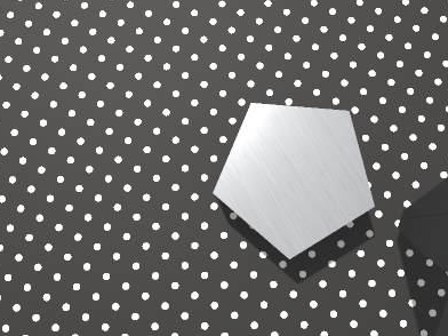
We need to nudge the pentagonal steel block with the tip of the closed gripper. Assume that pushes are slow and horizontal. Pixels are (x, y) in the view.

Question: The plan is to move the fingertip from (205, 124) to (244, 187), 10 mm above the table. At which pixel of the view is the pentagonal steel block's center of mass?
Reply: (291, 176)

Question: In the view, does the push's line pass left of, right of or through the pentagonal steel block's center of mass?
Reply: Left of it

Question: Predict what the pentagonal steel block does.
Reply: It slides, and turns counterclockwise by about 15° (seen from above).
